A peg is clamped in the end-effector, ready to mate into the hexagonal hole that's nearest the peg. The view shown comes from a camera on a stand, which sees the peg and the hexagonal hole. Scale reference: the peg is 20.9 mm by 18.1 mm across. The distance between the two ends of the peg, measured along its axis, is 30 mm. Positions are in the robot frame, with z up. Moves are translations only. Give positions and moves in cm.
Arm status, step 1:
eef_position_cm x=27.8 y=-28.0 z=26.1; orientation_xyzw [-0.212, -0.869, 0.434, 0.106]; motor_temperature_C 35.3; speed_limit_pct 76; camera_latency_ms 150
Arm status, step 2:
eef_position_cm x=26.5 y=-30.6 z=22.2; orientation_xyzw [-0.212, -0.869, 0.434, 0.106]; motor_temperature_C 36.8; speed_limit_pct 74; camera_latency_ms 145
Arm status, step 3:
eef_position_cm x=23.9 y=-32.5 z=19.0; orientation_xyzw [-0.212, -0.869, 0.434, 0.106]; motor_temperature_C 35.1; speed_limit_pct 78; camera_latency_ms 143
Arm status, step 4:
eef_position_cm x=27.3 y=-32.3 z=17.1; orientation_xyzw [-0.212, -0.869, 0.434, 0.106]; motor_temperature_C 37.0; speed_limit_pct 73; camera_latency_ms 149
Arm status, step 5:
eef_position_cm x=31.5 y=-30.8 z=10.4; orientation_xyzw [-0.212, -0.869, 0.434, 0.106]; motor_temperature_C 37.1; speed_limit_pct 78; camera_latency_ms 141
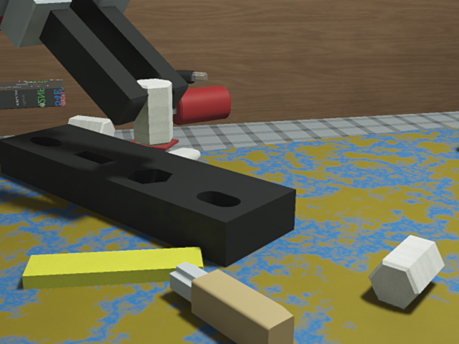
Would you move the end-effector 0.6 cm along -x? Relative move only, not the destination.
x=-0.6 y=0.0 z=0.0
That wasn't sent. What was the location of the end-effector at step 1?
x=27.8 y=-28.0 z=26.1
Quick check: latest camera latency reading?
141 ms
